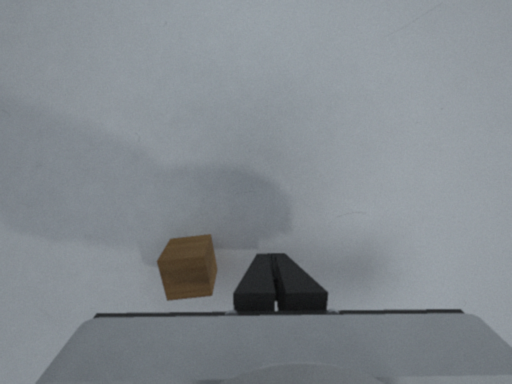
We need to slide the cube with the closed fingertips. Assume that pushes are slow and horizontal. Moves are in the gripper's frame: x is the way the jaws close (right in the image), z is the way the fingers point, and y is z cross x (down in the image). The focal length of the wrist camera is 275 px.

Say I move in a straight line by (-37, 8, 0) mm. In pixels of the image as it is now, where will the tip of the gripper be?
(202, 276)

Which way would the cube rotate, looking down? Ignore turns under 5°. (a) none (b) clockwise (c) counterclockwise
b

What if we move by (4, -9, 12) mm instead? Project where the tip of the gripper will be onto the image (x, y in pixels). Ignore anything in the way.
(276, 237)

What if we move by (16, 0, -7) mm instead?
(302, 271)
